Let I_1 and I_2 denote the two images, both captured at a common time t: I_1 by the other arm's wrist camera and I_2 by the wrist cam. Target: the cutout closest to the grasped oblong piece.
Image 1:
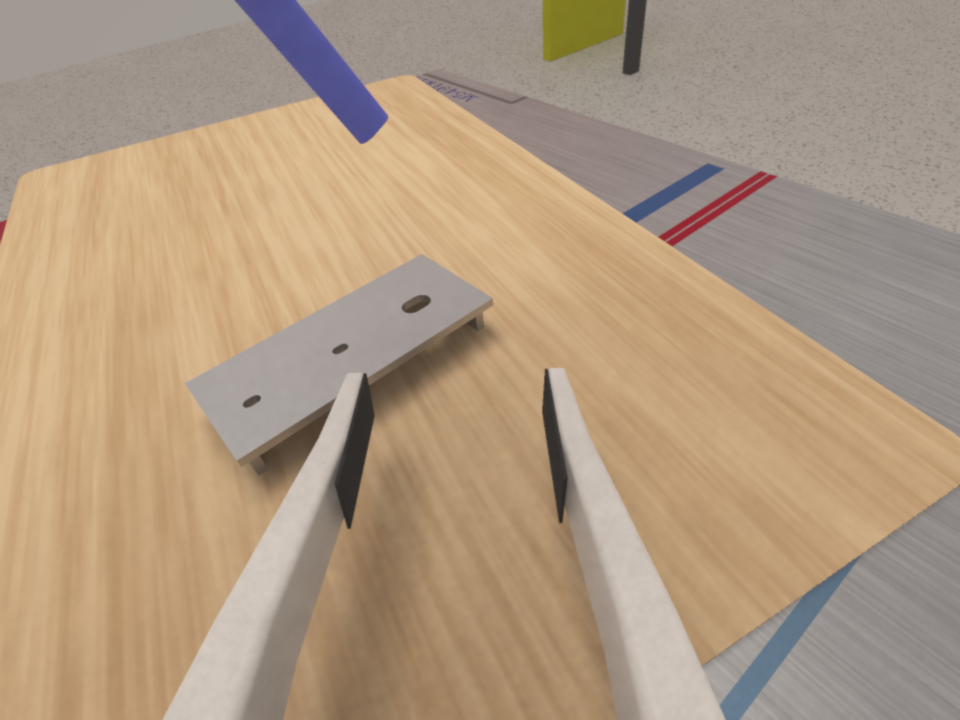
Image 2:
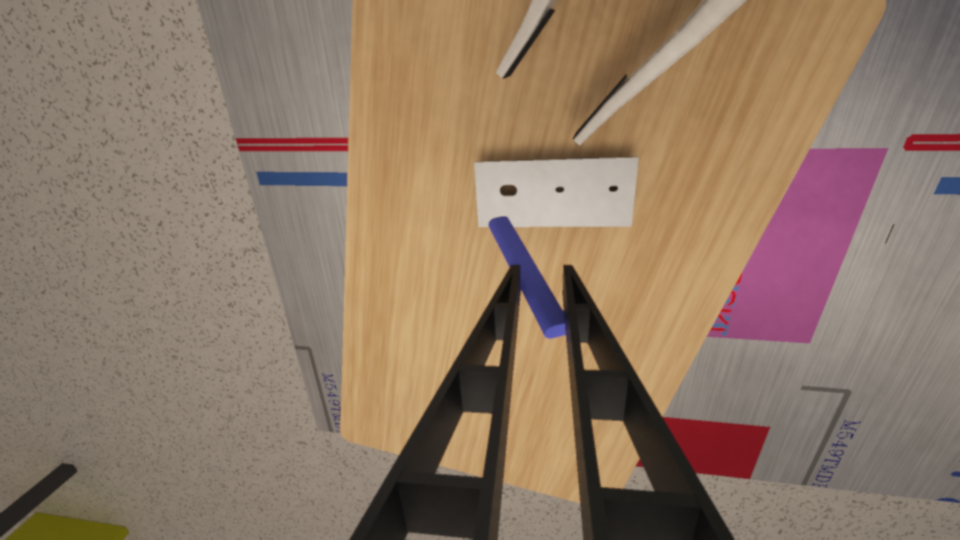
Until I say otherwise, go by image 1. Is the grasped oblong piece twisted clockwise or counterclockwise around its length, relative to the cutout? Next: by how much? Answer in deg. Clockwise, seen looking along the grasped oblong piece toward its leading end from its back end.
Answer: 0 degrees
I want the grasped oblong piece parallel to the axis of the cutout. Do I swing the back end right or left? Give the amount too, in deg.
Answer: 29 degrees right
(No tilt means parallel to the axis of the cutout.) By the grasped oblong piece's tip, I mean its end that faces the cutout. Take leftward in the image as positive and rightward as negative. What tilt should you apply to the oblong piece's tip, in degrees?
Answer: 29°
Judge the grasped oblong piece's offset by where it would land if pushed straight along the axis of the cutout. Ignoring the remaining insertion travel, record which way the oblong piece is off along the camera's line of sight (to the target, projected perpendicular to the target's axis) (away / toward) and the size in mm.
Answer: Toward, 1.3 mm
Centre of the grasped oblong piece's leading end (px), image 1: [374, 130]
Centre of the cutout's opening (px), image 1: [416, 303]
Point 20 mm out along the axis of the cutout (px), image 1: [404, 250]
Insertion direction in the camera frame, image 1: [0.09, 0.70, 0.71]
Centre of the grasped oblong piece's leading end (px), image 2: [498, 222]
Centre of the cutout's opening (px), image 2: [508, 190]
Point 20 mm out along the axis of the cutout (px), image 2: [504, 201]
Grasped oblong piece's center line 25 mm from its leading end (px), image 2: [517, 257]
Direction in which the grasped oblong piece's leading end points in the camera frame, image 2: [-0.27, -0.64, 0.72]
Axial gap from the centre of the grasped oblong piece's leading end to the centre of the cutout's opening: 55.5 mm
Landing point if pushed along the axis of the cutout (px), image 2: [510, 188]
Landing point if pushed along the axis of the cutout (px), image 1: [415, 306]
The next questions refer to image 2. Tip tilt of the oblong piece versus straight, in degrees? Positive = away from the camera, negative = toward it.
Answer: -7°
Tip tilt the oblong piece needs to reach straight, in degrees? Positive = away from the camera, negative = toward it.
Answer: +7°
